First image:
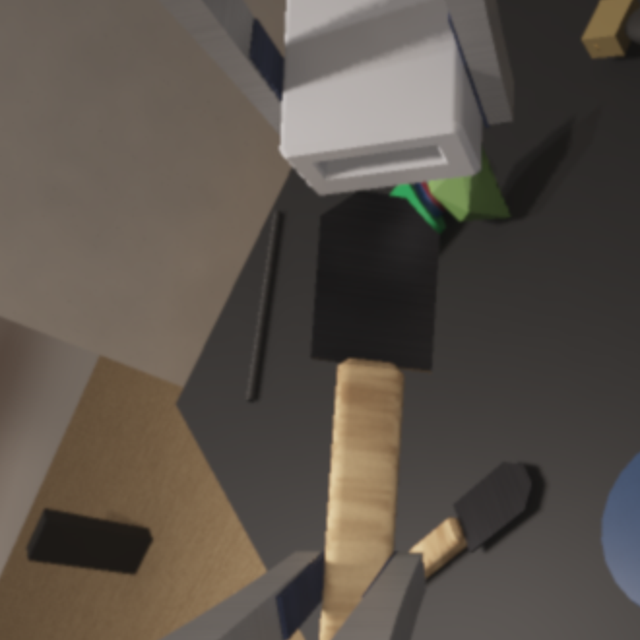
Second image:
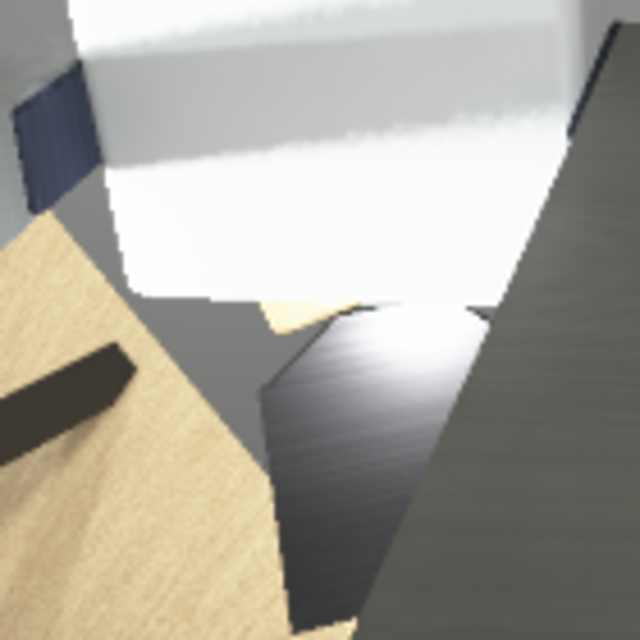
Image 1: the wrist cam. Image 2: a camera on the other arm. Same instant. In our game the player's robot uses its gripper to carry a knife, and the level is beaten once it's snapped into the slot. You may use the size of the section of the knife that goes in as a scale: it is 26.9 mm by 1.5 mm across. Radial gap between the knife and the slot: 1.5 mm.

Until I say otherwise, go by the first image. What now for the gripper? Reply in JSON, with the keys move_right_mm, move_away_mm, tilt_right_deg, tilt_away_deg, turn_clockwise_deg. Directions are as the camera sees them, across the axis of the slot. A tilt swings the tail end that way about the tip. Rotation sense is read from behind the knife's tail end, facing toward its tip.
{"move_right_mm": -1.2, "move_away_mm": -1.9, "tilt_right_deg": 2, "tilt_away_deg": -1, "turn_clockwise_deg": -23}

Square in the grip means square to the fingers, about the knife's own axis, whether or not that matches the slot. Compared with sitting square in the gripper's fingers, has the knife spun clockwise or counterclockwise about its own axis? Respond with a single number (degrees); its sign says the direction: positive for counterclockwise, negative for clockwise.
-11
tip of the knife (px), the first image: (383, 194)
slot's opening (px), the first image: (379, 163)
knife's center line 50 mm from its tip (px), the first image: (370, 404)
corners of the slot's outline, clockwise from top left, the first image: (315, 164), (436, 147), (444, 161), (326, 177)
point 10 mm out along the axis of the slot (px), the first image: (377, 204)
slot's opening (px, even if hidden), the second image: (378, 268)
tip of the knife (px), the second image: (392, 304)
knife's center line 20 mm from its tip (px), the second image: (404, 457)
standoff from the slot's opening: 6.0 mm
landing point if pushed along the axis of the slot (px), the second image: (386, 255)
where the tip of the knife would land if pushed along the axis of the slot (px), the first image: (384, 169)
